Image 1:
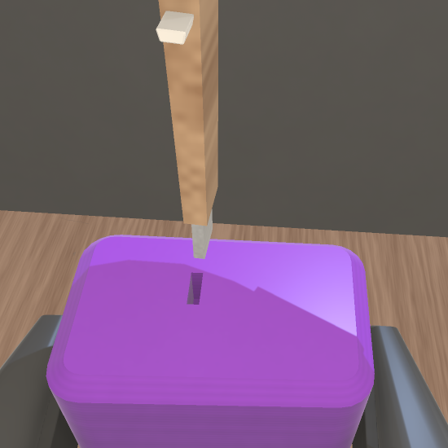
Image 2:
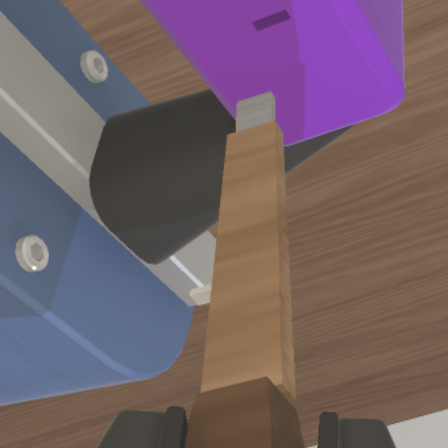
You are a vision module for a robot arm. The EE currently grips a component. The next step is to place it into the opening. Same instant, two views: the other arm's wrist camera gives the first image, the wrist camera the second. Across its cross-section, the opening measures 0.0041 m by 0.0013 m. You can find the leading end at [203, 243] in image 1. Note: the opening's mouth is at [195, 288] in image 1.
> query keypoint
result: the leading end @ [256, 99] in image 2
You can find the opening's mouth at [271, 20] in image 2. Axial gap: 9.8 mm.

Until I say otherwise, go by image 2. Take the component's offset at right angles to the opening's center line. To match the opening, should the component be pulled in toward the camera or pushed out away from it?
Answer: Pulled in

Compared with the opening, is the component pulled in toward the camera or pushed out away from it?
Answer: Pushed out

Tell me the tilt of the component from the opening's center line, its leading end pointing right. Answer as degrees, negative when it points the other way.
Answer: -3

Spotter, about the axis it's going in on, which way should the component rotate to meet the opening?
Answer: Counterclockwise

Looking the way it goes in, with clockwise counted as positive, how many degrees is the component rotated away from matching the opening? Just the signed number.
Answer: +5

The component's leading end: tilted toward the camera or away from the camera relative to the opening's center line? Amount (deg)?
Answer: away, 2 deg

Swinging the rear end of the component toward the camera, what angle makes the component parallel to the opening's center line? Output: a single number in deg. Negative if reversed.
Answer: -2
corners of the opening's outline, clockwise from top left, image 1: [191, 272], [203, 273], [199, 304], [186, 304]
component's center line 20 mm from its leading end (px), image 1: [193, 45]
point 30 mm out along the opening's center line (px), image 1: [171, 35]
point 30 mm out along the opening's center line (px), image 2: [249, 241]
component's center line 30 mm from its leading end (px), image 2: [249, 344]
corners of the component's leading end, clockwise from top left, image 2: [236, 101], [271, 90], [275, 97], [241, 108]
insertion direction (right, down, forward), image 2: [-0.01, -0.81, 0.59]
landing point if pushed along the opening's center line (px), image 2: [262, 36]
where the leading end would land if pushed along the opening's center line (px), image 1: [207, 303]

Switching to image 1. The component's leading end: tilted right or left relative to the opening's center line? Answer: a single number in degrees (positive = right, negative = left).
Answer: -1

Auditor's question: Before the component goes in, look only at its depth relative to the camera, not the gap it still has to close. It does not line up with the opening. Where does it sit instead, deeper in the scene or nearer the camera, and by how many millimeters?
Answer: Nearer the camera, 2.1 mm

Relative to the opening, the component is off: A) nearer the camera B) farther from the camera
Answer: A
